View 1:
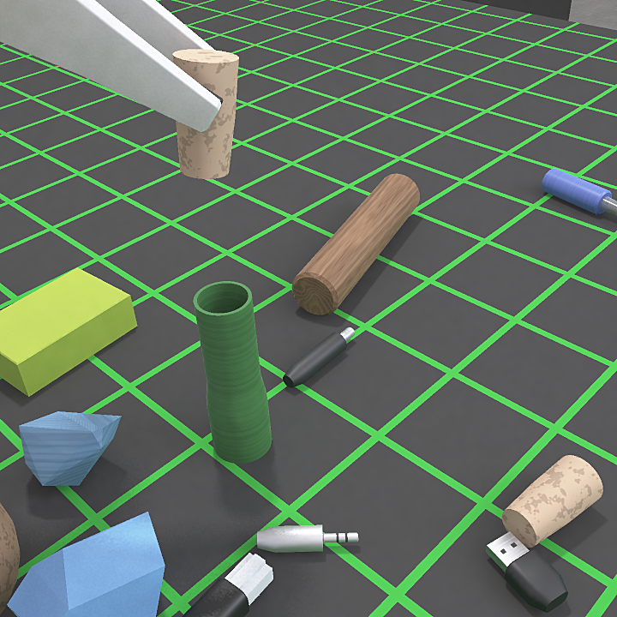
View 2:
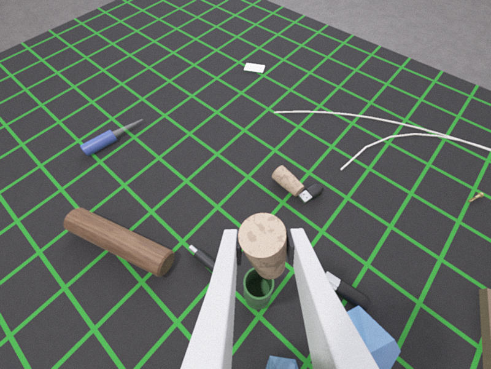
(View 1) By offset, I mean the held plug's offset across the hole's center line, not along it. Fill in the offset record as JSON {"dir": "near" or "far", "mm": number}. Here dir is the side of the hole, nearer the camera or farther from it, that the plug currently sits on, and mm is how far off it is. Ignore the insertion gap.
{"dir": "near", "mm": 5.4}
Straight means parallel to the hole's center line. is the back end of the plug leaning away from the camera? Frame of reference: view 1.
yes
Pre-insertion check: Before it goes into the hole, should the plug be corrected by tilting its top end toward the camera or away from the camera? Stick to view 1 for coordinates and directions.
Its top end should be tilted 7° toward the camera.
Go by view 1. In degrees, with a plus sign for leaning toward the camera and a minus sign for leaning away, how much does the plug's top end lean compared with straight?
-7°
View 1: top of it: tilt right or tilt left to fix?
left
